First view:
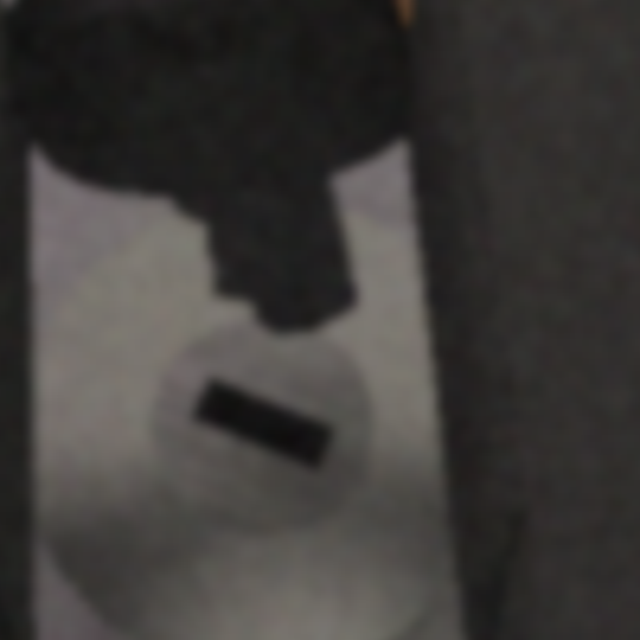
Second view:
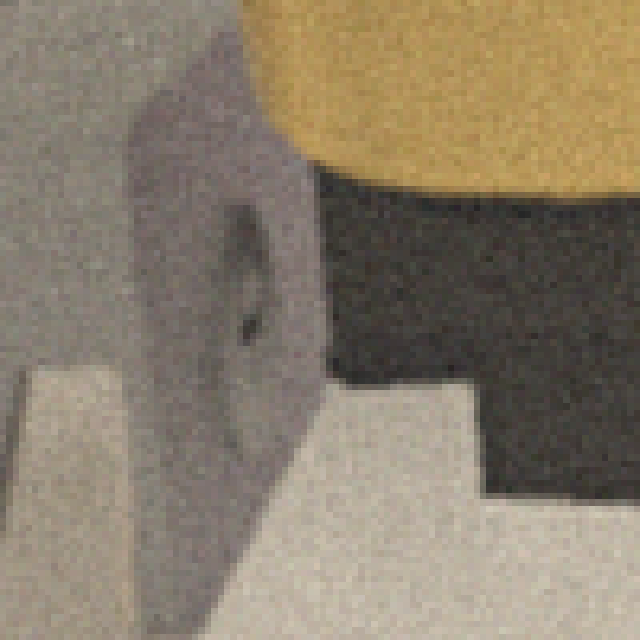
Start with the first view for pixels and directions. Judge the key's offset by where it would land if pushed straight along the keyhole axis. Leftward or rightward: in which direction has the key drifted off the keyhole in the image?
Rightward
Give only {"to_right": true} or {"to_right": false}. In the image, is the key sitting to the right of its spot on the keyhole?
{"to_right": true}
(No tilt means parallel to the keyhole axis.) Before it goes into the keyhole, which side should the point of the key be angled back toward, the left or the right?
It should be angled back toward the left.
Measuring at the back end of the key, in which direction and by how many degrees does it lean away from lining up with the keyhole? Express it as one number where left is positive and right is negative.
+5°
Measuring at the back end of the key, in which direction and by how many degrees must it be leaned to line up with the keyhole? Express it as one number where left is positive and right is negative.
-5°
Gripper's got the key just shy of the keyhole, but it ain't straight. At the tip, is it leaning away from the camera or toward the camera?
Toward
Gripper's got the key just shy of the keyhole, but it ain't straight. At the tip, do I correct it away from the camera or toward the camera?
Away
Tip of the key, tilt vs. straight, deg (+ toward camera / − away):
3°
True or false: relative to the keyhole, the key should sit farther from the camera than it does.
False
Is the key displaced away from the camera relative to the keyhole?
Yes
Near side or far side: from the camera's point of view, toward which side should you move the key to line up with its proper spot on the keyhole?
Near side
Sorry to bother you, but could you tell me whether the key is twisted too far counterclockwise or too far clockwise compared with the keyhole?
Counterclockwise
